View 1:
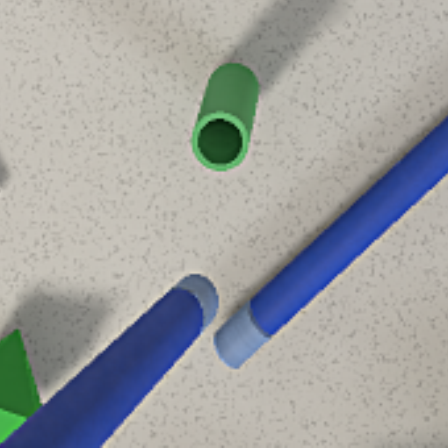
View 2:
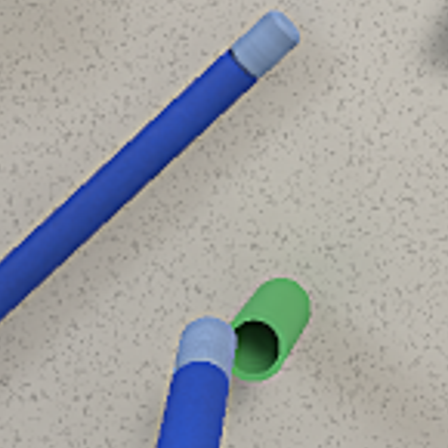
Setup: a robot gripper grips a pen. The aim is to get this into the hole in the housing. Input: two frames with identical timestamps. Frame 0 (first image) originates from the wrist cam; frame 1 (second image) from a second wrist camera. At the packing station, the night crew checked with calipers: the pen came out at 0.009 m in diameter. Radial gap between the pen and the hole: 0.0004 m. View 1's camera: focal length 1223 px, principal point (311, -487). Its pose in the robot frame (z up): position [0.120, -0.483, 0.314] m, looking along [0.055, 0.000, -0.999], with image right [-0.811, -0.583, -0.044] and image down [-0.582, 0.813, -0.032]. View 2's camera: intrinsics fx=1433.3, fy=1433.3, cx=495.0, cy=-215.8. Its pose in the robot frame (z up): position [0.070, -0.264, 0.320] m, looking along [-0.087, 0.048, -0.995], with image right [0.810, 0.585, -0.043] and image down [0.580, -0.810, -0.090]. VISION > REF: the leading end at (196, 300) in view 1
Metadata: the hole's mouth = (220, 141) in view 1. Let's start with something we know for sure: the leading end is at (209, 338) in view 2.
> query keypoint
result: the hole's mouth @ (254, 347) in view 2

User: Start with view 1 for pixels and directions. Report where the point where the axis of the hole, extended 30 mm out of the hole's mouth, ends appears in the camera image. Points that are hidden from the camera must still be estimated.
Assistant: (201, 217)
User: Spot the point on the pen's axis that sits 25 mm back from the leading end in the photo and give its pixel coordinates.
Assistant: (158, 338)
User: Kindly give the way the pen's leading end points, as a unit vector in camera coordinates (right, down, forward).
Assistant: [0.16, 0.34, 0.93]
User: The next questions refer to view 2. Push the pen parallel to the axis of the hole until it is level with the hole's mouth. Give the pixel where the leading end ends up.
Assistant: (255, 281)
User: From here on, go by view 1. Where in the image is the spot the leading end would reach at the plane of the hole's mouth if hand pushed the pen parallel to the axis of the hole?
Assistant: (219, 198)
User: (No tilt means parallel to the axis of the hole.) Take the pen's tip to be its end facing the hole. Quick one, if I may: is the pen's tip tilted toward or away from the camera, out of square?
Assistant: Away
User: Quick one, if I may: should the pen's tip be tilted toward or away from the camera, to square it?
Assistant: Toward
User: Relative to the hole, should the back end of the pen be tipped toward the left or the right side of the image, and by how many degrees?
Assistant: Toward the right side, 11 degrees
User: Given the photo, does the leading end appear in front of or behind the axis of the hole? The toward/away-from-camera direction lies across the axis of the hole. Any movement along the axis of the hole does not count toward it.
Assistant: behind
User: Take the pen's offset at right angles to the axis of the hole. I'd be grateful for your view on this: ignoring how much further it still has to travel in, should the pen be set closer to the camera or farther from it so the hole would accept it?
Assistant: closer
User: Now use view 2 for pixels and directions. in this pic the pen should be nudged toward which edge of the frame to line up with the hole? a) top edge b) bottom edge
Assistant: b
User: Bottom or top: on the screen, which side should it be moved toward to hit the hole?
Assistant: bottom
